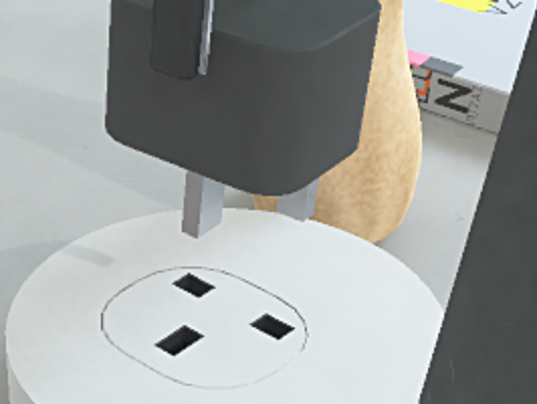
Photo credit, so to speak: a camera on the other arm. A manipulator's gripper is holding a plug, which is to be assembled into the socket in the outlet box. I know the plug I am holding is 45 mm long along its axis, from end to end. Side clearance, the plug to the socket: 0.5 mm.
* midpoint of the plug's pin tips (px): (222, 214)
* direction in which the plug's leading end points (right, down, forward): [-0.02, 0.76, 0.65]
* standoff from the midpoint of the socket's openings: 26 mm
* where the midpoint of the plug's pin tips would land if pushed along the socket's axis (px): (216, 319)

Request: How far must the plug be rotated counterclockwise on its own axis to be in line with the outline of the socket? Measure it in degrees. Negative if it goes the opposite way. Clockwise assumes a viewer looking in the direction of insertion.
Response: -6

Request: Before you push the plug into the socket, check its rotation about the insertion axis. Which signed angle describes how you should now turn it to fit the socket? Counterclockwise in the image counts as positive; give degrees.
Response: -6°

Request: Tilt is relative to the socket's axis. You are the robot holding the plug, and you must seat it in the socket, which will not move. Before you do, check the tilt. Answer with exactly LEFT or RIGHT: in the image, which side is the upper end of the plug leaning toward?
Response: RIGHT

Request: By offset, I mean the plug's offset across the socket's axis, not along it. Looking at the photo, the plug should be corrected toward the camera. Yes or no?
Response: Yes

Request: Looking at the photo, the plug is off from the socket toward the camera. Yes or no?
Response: No

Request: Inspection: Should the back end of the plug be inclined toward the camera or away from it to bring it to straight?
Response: The back end should be inclined 3° toward the camera.

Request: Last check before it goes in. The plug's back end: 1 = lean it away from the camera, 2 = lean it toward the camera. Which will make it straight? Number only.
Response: 2
